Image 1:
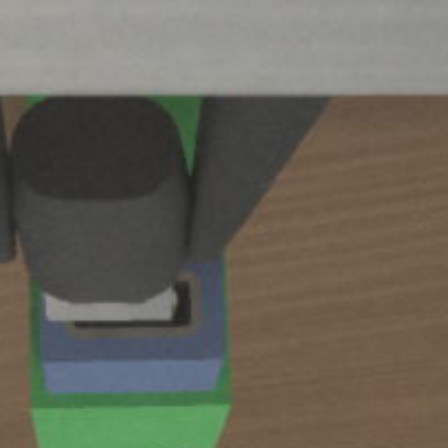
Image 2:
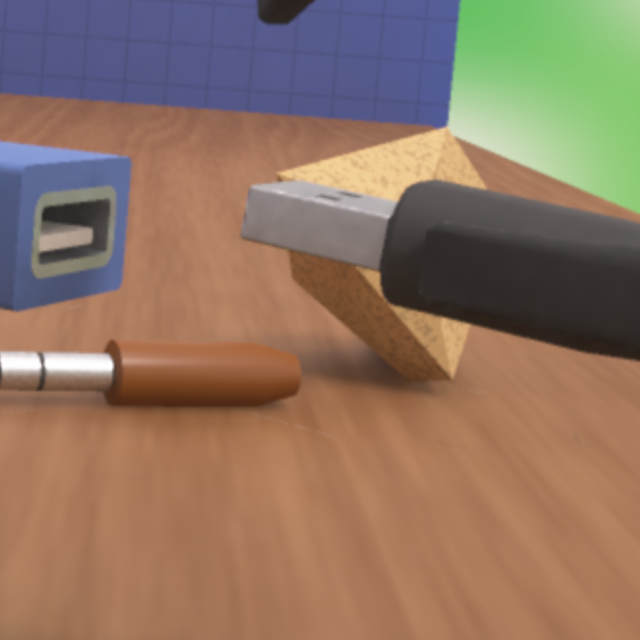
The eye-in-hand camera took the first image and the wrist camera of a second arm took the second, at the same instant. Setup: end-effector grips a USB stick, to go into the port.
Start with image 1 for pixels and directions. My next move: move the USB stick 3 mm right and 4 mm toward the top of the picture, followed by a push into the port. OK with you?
Not yet. Swing the USB stick's tail end 2.2 degrees right and 5.5 degrees toward the bottom of the picture, pivoting on its tip. Then make that move, and push it straight in.
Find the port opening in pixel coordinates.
[132, 304]
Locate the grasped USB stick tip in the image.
[109, 299]
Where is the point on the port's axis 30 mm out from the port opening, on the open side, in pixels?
[138, 218]
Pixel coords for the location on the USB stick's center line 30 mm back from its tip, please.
[97, 166]
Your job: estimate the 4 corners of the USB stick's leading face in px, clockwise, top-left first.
[47, 278], [171, 276], [171, 320], [47, 321]
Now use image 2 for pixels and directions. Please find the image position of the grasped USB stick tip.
[269, 208]
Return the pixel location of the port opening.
[75, 230]
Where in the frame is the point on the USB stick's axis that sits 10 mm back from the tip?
[384, 234]
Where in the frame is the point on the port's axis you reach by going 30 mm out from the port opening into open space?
[407, 279]
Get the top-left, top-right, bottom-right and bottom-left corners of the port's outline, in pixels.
[41, 206], [110, 198], [106, 253], [37, 265]
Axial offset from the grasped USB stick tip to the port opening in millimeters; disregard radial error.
17 mm
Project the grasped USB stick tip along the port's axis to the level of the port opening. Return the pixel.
[92, 185]
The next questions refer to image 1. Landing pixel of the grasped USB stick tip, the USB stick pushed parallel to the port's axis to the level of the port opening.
[108, 340]
